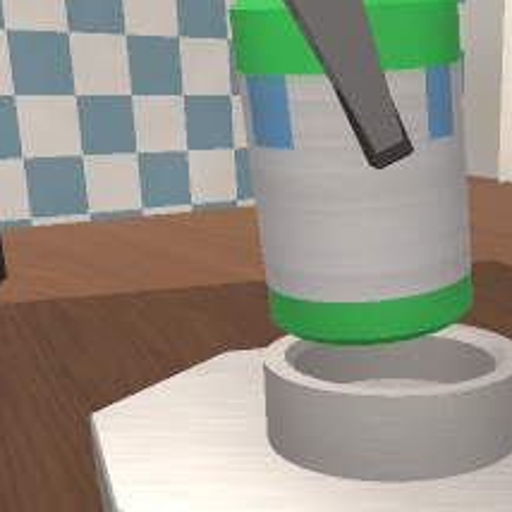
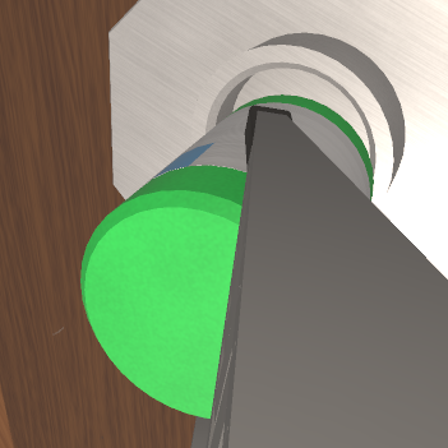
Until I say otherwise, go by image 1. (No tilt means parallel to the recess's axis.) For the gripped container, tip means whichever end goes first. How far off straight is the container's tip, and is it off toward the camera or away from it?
4°, away from the camera
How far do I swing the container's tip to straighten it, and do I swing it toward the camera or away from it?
4°, toward the camera
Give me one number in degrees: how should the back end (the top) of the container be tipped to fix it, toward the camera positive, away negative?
-4°
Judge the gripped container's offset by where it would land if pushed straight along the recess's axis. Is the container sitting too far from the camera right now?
Yes
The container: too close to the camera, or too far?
Too far
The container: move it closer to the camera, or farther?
Closer
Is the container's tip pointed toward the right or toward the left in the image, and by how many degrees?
Toward the right, 4°
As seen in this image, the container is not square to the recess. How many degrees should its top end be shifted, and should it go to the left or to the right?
4 degrees, to the right
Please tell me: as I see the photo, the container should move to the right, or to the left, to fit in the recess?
To the right
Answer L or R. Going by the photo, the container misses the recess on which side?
L
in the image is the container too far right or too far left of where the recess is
too far left
